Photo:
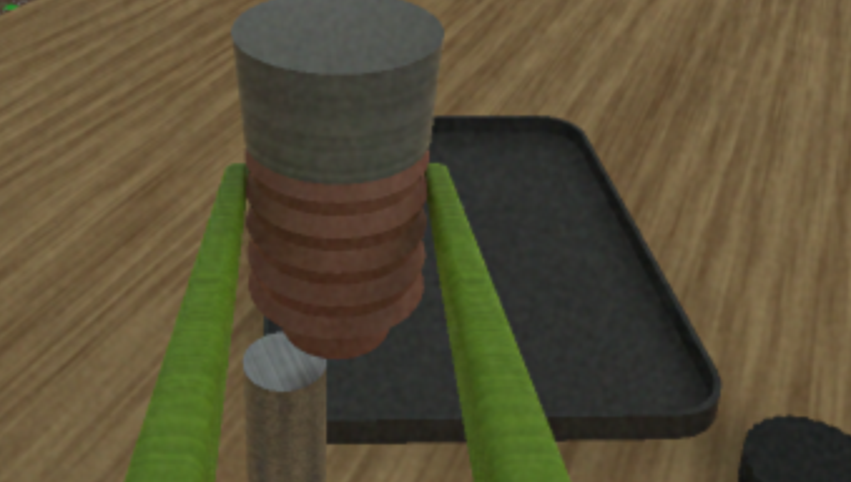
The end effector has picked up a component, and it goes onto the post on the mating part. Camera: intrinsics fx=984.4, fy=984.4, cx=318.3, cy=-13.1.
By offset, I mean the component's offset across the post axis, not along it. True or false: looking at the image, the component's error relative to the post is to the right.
True

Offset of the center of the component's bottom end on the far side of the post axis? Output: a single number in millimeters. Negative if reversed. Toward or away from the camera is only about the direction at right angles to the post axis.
-1.2

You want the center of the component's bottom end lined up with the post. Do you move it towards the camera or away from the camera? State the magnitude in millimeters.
away, 1.2 mm

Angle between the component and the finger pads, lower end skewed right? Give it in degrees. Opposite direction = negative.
0

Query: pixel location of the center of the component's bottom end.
(335, 322)

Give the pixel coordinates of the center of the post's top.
(284, 360)

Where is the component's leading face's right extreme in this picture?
(389, 322)

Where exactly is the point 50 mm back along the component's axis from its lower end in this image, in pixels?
(337, 95)

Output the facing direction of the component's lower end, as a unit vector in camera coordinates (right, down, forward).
[0.00, 0.94, 0.35]

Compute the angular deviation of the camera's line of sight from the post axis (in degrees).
49°

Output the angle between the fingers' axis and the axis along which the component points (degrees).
90°

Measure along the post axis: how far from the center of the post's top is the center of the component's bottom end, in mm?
10.3 mm

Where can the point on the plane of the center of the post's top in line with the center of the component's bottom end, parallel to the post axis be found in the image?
(335, 364)

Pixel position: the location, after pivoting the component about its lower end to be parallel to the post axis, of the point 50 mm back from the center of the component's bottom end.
(337, 95)

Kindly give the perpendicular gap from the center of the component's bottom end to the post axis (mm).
10.2 mm
